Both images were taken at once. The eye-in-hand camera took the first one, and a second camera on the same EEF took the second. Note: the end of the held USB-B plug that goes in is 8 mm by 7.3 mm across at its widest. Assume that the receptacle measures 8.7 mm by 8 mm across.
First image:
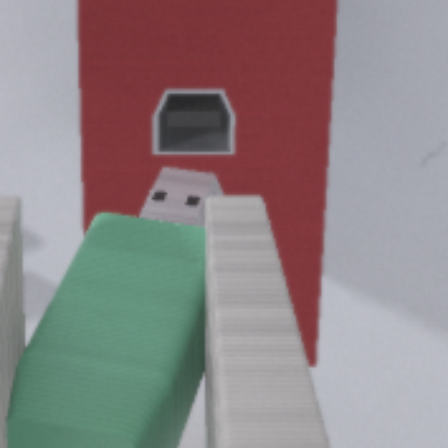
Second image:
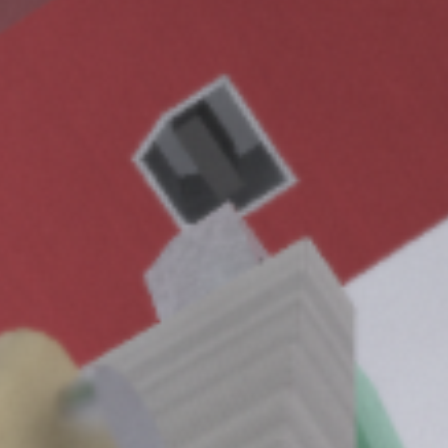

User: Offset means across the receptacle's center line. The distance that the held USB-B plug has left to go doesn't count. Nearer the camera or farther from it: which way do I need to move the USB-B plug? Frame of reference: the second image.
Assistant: Nearer the camera.
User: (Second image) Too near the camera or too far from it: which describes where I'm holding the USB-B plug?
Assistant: Too far from it.
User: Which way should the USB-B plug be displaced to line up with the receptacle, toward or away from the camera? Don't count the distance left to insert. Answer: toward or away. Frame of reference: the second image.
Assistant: toward
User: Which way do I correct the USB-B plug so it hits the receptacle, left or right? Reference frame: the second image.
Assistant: right
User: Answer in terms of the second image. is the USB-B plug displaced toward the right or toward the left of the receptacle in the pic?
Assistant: toward the left
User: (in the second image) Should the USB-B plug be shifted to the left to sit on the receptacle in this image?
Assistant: No
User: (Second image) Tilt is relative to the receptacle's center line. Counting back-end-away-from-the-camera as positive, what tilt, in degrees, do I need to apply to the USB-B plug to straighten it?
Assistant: -13 degrees
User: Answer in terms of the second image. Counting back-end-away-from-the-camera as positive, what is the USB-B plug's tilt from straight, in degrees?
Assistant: 13 degrees
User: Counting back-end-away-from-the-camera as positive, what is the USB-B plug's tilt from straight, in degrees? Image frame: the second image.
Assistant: 13 degrees
